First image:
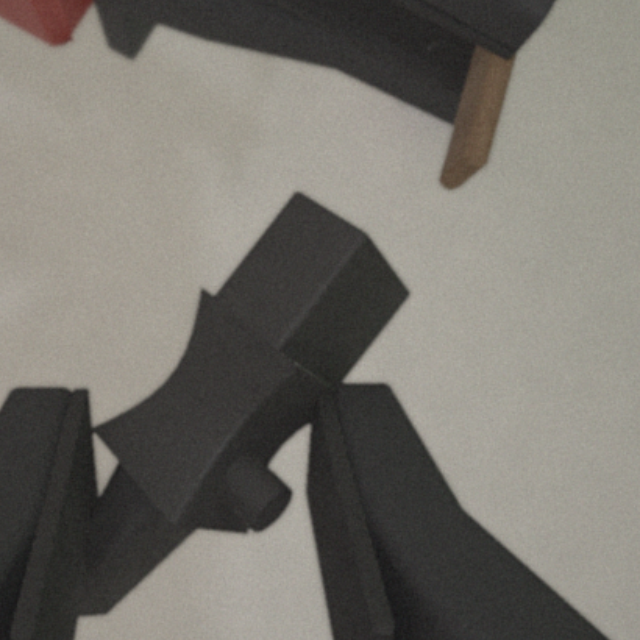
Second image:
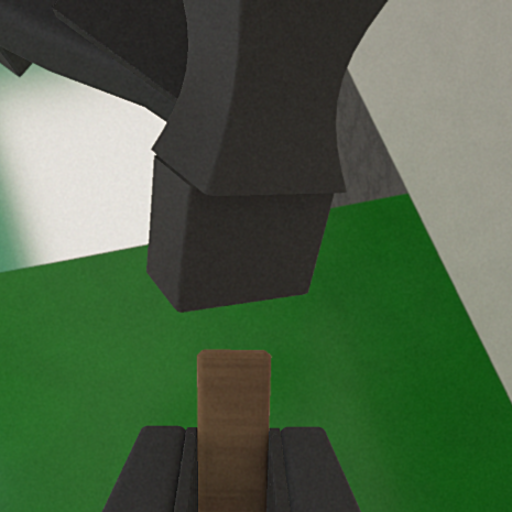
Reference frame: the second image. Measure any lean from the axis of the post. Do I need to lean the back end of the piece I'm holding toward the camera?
No.

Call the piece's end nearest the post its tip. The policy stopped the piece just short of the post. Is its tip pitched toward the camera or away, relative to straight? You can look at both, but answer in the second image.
Its tip is pitched away from the camera.

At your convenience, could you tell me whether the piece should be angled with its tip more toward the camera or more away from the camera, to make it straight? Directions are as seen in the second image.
Toward

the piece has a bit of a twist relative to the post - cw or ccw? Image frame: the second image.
ccw

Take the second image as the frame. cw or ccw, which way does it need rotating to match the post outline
cw

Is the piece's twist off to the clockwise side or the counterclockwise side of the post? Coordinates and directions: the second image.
counterclockwise

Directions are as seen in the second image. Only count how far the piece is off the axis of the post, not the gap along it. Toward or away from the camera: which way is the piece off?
Toward the camera

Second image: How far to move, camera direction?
8.4 mm away from the camera.

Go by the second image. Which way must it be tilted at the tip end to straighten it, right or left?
right

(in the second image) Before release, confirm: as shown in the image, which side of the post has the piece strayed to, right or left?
Left

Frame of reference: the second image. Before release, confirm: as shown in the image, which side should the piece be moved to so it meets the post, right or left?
Right
